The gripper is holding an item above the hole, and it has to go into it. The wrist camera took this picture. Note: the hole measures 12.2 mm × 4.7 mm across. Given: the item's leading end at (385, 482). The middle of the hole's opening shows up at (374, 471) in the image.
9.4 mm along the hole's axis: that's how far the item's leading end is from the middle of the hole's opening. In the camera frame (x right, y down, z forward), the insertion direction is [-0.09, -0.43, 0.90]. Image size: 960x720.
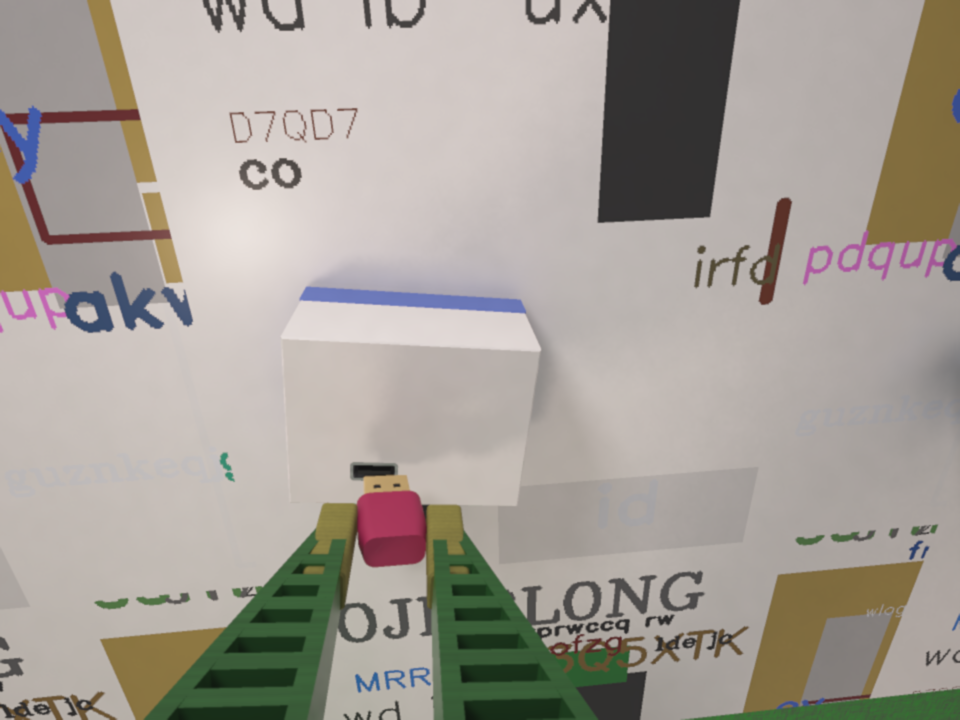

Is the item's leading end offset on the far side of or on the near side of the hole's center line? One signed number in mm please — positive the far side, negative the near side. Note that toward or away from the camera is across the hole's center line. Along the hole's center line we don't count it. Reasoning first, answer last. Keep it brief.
Tip at (385, 482), hole at (374, 471)
Gap along the axis ≈ 9.4 mm
Pushed straight in, it lands at (387, 462)
Its miss has a component of 9.8 px to the near side
Scale that way ≈ 2.79 px/mm
Offset = 9.8 / 2.79 = 3.5 mm
Final answer: -3.5
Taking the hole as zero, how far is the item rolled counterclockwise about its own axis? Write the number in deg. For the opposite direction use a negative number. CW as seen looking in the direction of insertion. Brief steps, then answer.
Across its tip, its midline runs from (363, 483) to (406, 481)
Matched to the hole, that would run from (363, 483) to (406, 481)
So it's rolled about 0°
Final answer: 0
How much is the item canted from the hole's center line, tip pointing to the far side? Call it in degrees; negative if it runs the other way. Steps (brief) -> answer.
Tip at (385, 482)
30 mm back along its center line: (394, 548)
If it were straight, that would be at (378, 560)
The difference has a component of 11.8 px to the near side
At about 3.27 px/mm, that's 11.8 / 3.27 = 3.6 mm
Its rear end leans asin(3.6 / 30) = 7° that way, so its tip points to the far side
Final answer: 7
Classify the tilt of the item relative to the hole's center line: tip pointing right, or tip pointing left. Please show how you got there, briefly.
Tip at (385, 482)
30 mm back along its center line: (394, 548)
If it were straight, that would be at (378, 560)
The difference has a component of 15.0 px right
At about 4.3 px/mm, that's 15.0 / 4.3 = 3.5 mm
Its rear end leans asin(3.5 / 30) = 7° that way, so its tip points left
Final answer: left
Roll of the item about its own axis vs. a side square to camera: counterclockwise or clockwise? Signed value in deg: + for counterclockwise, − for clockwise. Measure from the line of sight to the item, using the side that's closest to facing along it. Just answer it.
-8
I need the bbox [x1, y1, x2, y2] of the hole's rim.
[353, 464, 395, 478]
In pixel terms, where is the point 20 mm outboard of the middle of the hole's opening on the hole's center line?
(368, 516)
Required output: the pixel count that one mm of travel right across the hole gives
3.4
